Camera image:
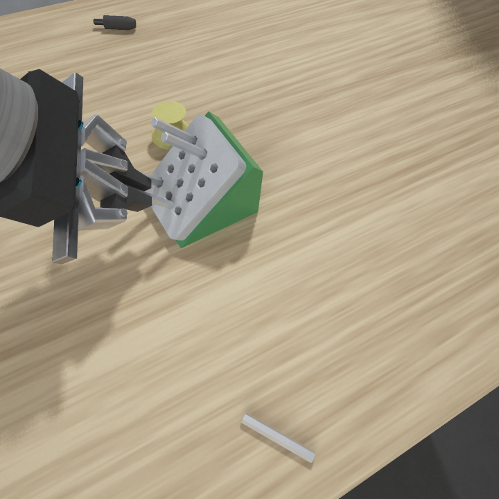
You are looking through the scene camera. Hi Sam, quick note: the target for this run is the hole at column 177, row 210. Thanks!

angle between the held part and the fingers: 5°

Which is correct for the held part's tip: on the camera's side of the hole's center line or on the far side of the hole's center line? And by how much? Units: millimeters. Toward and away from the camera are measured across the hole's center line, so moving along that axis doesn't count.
4.3 mm to the far side

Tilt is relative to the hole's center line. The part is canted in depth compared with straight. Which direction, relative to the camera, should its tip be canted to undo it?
Away from the camera

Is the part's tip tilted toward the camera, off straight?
Yes.
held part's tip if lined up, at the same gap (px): [175, 209]
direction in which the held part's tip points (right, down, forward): [0.62, 0.19, 0.76]
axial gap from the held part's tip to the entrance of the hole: 2.0 mm
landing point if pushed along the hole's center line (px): [173, 206]
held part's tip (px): [171, 205]

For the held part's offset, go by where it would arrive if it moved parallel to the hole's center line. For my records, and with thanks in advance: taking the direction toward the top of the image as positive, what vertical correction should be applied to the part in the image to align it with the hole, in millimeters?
-2.1 mm

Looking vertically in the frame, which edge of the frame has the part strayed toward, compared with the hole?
The top edge
